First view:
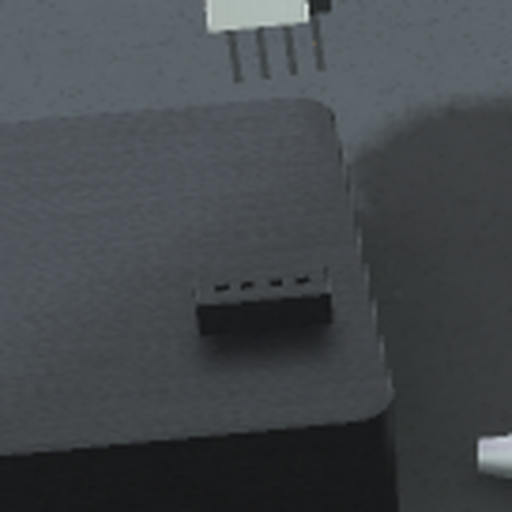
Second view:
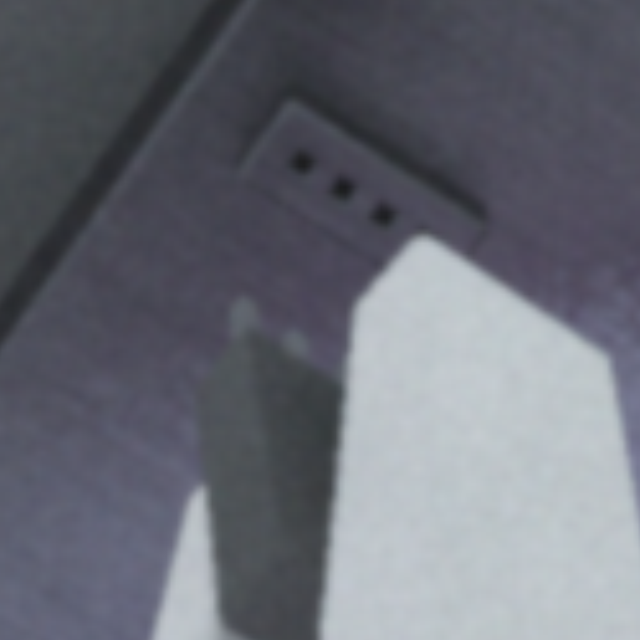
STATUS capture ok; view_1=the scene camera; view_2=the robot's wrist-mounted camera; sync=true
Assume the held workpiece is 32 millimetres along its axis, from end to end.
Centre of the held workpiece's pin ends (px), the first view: (279, 74)
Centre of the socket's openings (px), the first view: (261, 283)
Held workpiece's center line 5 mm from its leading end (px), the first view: (274, 40)
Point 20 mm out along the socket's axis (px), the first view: (252, 147)
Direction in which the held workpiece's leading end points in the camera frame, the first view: [0.10, 0.72, 0.69]
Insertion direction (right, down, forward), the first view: [0.03, 0.77, 0.63]
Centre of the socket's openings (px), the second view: (363, 204)
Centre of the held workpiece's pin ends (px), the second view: (318, 355)
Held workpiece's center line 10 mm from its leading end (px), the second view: (337, 434)
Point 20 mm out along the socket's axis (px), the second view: (371, 320)
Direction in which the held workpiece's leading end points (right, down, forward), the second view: [-0.17, -0.17, 0.97]
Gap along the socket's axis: 30 mm
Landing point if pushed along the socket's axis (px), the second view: (317, 174)
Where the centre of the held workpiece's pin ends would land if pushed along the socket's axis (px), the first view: (292, 280)
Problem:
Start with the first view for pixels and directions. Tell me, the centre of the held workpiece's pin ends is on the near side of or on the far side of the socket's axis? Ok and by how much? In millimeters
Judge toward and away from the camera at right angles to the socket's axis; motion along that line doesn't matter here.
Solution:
0 mm
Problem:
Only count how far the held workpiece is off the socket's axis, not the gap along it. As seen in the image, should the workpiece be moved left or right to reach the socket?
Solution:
Left
